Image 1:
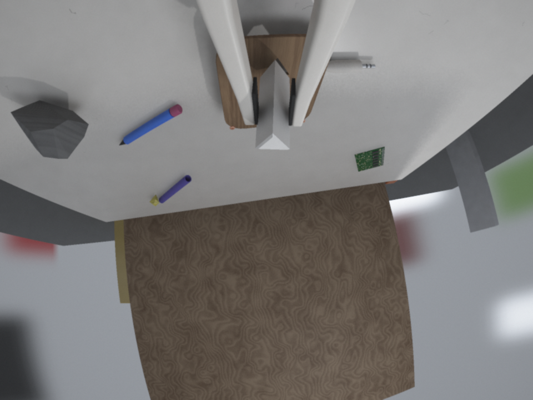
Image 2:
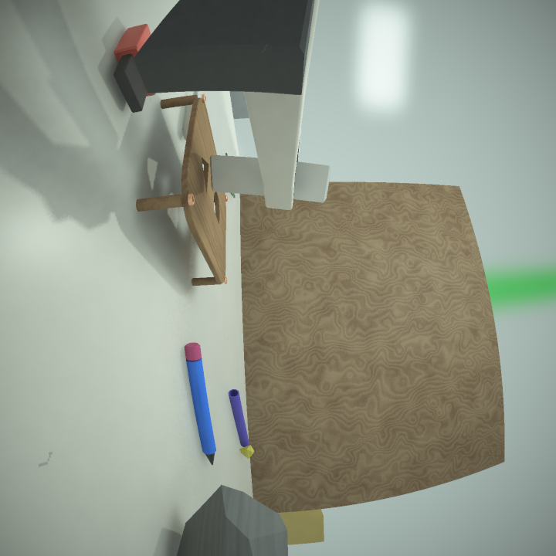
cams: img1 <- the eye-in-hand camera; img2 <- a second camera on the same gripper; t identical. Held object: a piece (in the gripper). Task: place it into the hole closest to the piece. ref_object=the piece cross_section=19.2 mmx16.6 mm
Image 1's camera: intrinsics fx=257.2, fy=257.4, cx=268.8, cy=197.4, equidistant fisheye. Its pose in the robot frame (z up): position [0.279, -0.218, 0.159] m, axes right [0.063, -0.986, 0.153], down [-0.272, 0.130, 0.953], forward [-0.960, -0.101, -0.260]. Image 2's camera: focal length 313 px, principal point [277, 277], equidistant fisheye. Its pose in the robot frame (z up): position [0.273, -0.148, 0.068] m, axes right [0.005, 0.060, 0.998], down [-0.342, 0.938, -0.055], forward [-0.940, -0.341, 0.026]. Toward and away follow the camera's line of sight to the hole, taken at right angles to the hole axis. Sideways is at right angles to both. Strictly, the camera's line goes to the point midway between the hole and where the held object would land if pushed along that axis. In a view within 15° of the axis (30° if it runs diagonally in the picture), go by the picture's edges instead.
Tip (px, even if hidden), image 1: [275, 70]
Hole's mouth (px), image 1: [276, 69]
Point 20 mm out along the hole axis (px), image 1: [281, 92]
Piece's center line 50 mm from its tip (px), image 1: [272, 137]
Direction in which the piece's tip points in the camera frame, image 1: [0.04, -0.96, 0.28]
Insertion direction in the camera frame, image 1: [-0.15, -0.95, 0.26]
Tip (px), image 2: [213, 168]
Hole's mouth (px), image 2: [205, 171]
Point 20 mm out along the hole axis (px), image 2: [245, 168]
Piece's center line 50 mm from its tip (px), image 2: [317, 178]
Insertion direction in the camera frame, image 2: [-1.00, 0.05, -0.03]
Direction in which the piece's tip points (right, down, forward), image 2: [-0.99, -0.12, 0.04]
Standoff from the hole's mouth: 4.5 mm
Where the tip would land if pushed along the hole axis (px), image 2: [204, 169]
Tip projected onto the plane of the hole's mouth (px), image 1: [273, 66]
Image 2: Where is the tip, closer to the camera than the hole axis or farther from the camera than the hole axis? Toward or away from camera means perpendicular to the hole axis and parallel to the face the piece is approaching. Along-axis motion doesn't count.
Closer
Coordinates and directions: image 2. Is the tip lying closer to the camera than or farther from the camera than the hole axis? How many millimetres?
Closer, 4.0 mm
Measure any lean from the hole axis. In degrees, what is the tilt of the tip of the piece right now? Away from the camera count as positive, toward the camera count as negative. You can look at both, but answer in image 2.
+7°
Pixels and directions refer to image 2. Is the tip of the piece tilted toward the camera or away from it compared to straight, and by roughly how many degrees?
Away from the camera, 7°
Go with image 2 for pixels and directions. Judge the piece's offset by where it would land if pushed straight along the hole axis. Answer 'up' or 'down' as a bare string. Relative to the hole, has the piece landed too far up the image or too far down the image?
up
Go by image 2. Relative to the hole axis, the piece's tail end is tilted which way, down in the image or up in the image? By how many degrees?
Down, 8°
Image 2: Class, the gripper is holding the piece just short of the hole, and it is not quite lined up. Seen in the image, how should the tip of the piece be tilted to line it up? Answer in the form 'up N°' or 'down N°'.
down 8°
